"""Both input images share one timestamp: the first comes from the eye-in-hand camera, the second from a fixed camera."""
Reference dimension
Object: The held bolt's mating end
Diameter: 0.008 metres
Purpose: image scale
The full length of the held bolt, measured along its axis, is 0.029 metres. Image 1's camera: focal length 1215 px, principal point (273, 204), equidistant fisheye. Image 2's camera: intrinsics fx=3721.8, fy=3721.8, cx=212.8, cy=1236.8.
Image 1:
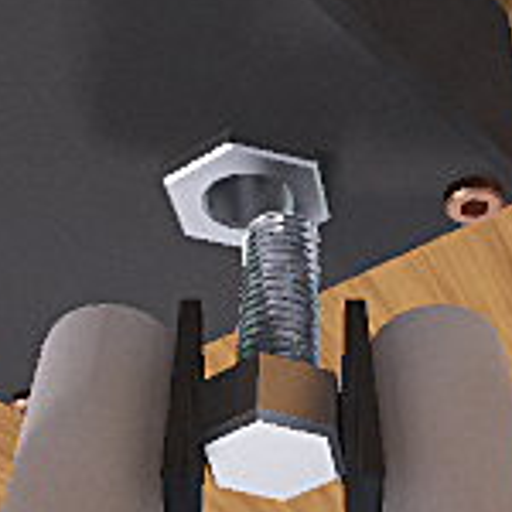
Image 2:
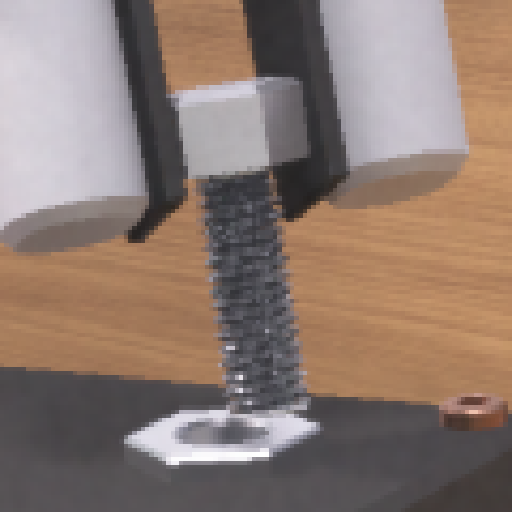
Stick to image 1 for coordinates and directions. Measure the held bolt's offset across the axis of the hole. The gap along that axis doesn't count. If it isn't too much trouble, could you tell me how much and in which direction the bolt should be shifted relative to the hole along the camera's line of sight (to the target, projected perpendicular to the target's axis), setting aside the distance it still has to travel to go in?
3.2 mm toward the camera
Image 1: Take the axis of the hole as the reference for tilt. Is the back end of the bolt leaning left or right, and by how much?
Left, 2°
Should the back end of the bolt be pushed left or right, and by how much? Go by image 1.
Right, 2°
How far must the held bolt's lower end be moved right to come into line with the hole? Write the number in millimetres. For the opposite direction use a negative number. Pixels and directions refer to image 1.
-3.7
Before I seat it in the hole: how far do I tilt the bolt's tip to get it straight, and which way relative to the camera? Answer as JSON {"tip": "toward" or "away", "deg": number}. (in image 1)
{"tip": "toward", "deg": 9}
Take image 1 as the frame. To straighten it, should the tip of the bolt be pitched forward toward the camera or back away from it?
The tip should be pitched forward toward the camera.
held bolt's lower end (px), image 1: (282, 236)
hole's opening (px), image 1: (247, 202)
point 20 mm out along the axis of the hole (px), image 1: (244, 370)
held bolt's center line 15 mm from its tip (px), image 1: (277, 345)
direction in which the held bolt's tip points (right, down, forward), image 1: [0.04, -0.68, 0.73]
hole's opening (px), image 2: (222, 431)
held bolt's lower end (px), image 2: (269, 412)
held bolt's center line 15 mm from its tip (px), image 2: (244, 244)
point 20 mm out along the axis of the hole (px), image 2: (206, 210)
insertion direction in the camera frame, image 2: [0.07, 0.89, 0.46]
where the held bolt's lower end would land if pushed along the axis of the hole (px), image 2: (271, 433)
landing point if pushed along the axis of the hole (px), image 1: (282, 221)
